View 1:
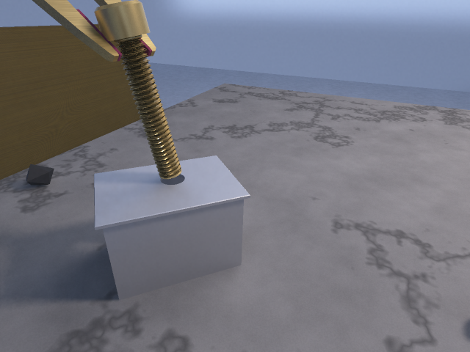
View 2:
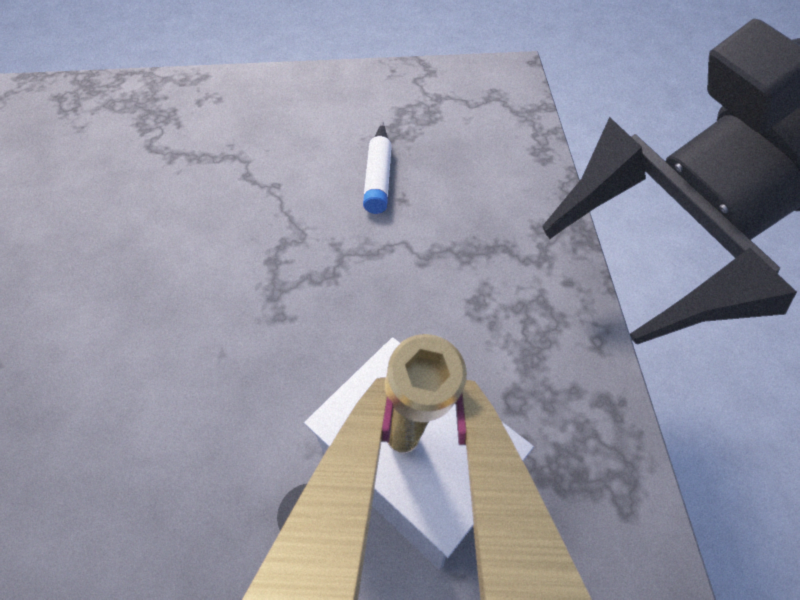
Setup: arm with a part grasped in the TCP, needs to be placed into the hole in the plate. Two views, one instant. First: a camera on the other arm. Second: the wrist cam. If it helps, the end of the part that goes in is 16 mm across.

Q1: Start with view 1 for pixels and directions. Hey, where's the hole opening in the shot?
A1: [172, 178]
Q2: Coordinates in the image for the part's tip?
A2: [171, 173]
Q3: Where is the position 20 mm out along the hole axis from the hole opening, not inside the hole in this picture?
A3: [170, 152]
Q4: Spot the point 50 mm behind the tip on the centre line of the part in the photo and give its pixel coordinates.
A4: [148, 102]
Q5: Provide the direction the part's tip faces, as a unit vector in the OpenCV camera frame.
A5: [0.17, 0.86, 0.48]
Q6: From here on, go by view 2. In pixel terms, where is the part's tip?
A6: [402, 436]
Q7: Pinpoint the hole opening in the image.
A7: [403, 436]
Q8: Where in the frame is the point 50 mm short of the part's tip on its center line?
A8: [412, 410]
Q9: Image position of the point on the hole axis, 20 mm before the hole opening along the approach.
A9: [402, 420]
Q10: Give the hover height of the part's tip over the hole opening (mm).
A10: 3.6 mm
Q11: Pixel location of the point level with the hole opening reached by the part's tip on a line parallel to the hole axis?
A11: [402, 438]
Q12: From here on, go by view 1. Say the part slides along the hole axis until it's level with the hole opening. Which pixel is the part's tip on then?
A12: [171, 178]
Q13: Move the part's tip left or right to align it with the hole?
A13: right
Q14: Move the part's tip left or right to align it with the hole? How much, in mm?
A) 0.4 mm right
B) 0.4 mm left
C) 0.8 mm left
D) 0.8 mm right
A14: D
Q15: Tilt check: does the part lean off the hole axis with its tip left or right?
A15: right
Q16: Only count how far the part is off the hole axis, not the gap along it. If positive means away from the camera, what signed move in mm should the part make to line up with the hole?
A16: -0.8 mm
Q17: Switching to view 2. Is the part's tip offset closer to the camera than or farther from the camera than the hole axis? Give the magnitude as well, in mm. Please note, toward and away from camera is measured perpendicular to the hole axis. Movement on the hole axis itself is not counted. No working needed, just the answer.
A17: closer, 1.1 mm
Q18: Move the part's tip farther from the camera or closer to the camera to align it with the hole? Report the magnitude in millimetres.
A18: farther, 1.1 mm
